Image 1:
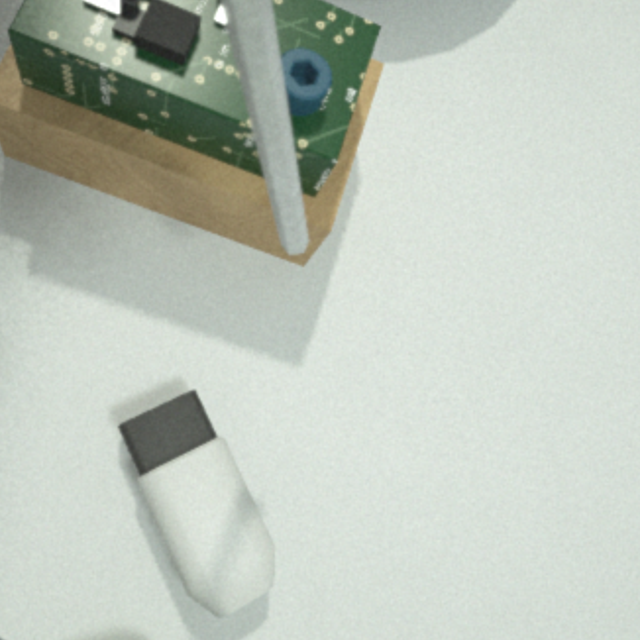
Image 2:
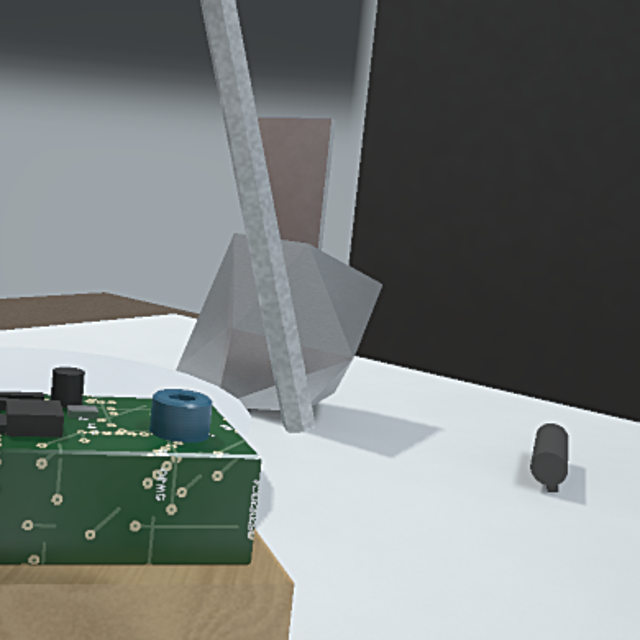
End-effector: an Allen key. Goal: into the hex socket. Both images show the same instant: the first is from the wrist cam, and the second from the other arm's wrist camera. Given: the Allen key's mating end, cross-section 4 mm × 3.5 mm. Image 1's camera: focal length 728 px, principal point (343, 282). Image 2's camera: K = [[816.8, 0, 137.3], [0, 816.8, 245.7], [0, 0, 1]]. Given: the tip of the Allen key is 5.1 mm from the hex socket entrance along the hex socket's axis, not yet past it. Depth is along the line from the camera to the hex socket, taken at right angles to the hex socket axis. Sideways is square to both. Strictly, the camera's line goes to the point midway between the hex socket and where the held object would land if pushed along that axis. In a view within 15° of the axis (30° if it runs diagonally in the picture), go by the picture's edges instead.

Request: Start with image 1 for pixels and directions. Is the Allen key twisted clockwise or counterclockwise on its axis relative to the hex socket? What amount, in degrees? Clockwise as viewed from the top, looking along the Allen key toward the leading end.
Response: Clockwise, 7°
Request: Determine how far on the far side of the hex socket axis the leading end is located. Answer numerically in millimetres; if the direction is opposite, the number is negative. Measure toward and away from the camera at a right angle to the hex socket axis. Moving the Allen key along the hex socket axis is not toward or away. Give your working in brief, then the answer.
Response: Image 1: leading end at (295, 243), hex socket at (304, 72)
Image 2: leading end at (299, 427), hex socket at (182, 396)
Let g be the gap along the axis, d the offset away from image 1's camera, and s the offset to the right in image 1
s ≈ 10.4 mm
In image 1 it looks -22.5 mm out along the axis: 0.55 g + 0.83 d - 0.06 s = -22.5
In image 2 it looks -2.3 mm out along the axis: 0.97 g + 0.25 d + 0.04 s = -2.3
Solving: g = 4.8 mm, d = -29.5 mm
Final answer: -29.5
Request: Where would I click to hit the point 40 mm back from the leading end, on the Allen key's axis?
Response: (260, 73)
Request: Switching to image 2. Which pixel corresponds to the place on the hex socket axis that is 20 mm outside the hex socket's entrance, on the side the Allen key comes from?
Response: (194, 270)
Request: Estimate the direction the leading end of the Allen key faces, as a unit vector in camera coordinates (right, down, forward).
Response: [0.21, 0.97, 0.14]
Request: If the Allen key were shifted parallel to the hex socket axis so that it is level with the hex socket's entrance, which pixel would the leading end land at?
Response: (295, 468)
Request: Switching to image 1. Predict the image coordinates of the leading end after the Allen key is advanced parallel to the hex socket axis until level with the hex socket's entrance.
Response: (288, 254)
